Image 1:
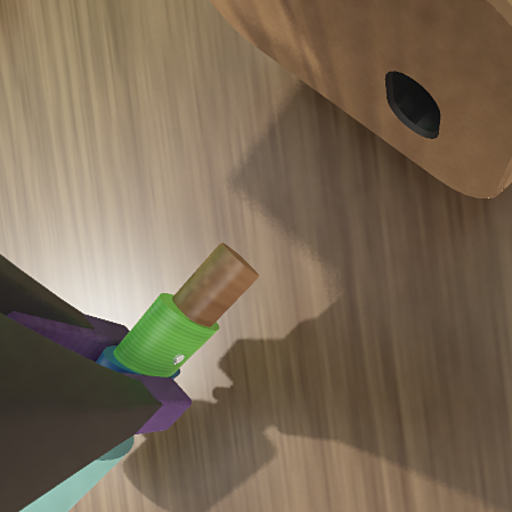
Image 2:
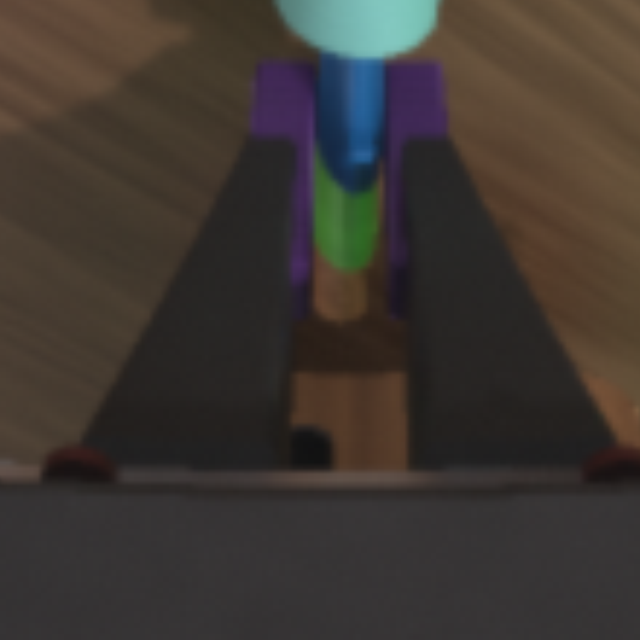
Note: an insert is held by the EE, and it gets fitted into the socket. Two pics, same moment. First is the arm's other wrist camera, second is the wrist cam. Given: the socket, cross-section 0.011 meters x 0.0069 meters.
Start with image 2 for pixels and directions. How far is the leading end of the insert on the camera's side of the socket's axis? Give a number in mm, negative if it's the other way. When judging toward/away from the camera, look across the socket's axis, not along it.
-1.0
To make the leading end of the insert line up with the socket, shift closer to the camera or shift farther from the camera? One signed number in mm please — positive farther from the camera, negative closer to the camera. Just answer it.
-1.0
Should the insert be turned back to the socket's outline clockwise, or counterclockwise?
clockwise
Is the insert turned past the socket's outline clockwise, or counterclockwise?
counterclockwise
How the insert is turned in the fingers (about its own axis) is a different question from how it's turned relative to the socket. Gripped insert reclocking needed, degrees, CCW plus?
-5°
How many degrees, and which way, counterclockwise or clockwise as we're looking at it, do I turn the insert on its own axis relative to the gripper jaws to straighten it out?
5 degrees clockwise
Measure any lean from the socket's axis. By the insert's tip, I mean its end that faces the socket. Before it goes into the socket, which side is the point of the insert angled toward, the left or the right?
It's angled toward the left.
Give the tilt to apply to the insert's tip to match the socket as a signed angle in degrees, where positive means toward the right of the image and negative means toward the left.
+3°
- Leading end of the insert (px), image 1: (241, 259)
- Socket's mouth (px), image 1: (412, 107)
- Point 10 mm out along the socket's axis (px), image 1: (344, 183)
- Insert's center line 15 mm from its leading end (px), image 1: (172, 334)
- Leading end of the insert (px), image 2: (338, 295)
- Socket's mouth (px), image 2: (303, 458)
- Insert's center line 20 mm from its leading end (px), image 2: (347, 146)
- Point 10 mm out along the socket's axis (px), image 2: (301, 399)
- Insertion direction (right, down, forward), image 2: [0.00, 0.85, 0.53]
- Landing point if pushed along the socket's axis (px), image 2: (339, 452)
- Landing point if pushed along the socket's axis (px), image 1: (383, 91)
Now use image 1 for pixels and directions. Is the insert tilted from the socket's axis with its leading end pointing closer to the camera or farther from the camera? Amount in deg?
1° closer
